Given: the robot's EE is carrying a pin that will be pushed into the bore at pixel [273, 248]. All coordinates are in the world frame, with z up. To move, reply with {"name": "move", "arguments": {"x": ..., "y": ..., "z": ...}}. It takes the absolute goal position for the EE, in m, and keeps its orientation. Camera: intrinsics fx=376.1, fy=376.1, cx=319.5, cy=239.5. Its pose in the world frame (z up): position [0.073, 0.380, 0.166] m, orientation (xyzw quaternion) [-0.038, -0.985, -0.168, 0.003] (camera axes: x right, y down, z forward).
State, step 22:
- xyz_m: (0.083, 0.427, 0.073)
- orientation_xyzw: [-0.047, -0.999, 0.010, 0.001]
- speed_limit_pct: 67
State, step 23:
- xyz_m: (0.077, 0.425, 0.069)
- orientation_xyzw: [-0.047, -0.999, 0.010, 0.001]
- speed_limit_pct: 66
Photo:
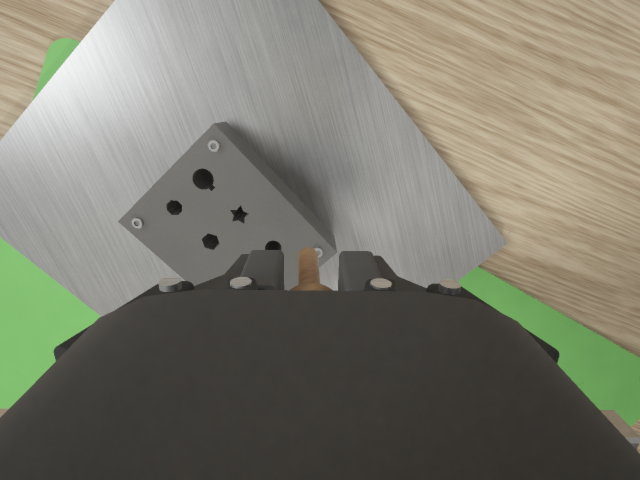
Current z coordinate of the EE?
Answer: 0.069 m
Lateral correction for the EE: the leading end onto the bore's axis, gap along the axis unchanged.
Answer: {"name": "move", "arguments": {"x": 0.092, "y": 0.432, "z": 0.069}}
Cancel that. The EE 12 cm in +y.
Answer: {"name": "move", "arguments": {"x": 0.077, "y": 0.545, "z": 0.069}}
